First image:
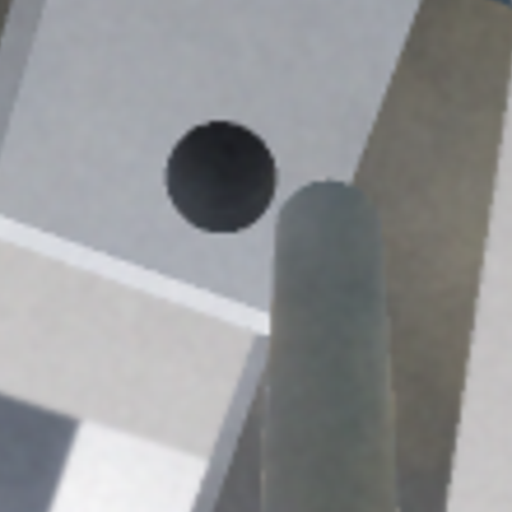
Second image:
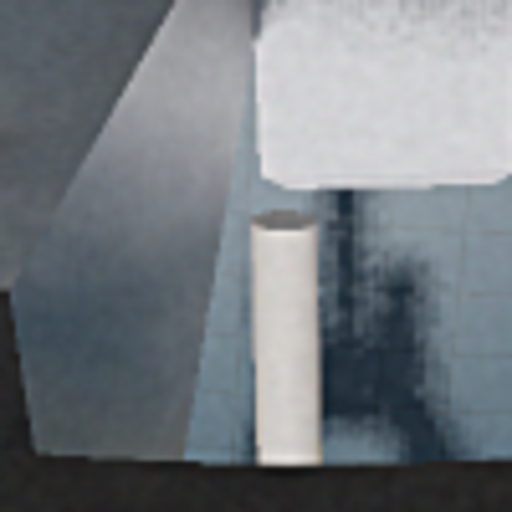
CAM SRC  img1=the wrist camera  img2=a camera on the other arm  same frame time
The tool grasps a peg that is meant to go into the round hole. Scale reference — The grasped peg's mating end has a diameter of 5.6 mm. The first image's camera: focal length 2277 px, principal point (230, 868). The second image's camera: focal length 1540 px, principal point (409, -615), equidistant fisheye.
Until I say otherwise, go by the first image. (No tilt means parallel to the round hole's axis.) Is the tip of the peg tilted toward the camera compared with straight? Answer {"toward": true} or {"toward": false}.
{"toward": true}

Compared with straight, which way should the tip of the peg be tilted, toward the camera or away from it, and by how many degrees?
Away from the camera, 2.6°

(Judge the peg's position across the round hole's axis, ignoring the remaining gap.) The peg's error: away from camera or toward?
Away from the camera.

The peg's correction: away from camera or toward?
Toward the camera.

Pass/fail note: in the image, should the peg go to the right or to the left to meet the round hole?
To the left
